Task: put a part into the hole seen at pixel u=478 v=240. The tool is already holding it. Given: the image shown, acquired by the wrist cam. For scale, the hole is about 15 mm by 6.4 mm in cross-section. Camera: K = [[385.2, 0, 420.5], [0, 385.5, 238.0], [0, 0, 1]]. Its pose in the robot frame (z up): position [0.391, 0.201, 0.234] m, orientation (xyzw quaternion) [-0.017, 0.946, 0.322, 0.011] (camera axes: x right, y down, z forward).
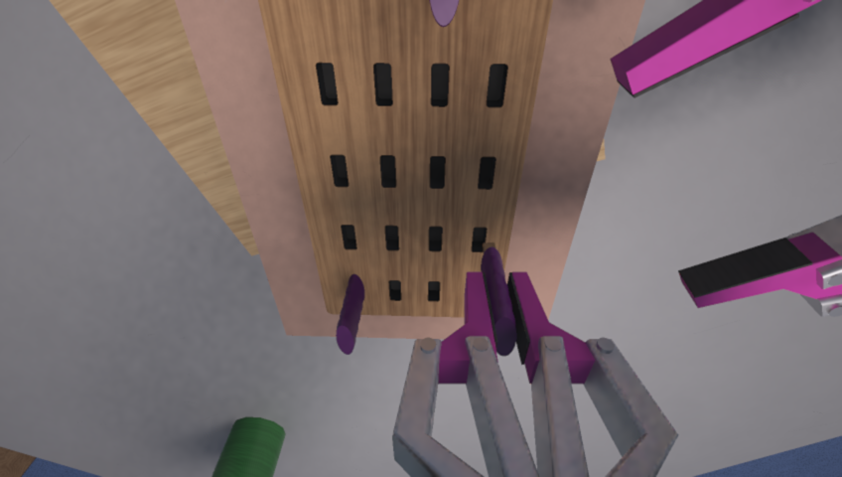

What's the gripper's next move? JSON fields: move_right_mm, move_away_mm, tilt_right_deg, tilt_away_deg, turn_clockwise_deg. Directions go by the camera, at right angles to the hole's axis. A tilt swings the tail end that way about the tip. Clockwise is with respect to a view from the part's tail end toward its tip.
{"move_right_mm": -3.4, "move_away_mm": 8.0, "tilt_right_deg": -1, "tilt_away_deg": -2, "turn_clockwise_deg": 8}
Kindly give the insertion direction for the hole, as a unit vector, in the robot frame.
[0.00, 0.00, -1.00]
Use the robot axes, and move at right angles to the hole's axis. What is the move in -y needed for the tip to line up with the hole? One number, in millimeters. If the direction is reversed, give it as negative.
-8.6
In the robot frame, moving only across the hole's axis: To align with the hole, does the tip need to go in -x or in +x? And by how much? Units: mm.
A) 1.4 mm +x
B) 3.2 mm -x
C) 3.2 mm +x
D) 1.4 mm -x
A
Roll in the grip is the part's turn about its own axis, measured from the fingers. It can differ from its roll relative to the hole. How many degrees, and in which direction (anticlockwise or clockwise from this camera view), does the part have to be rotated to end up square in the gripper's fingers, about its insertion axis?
8.1°, clockwise
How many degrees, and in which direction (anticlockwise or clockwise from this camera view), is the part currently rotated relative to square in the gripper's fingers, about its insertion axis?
8.1°, anticlockwise
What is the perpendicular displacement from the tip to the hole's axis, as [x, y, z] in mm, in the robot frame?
[1.4, 8.6, 0.0]
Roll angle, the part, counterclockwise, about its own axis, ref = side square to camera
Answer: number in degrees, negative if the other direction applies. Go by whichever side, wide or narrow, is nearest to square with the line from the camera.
-5.9
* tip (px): [489, 254]
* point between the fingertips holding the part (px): [495, 283]
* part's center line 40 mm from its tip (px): [504, 336]
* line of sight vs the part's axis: 42.5°
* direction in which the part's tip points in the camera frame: [0.01, -0.63, 0.77]
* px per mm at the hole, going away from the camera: 1.7
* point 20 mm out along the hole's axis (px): [483, 269]
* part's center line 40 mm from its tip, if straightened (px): [502, 333]
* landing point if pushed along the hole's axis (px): [484, 225]
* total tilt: 2.0°
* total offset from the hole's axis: 8.7 mm
